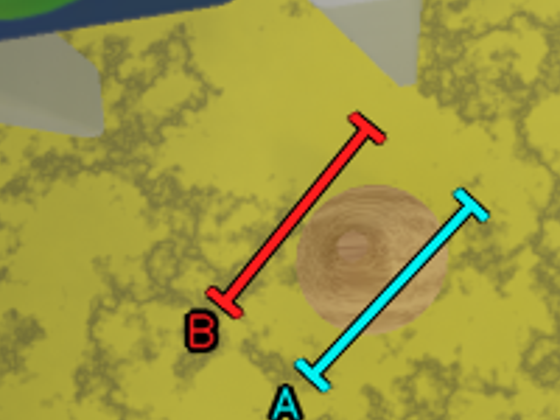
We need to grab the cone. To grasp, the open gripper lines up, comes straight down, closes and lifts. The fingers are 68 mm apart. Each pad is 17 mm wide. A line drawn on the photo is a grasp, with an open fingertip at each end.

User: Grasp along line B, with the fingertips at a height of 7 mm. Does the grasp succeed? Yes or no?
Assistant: No
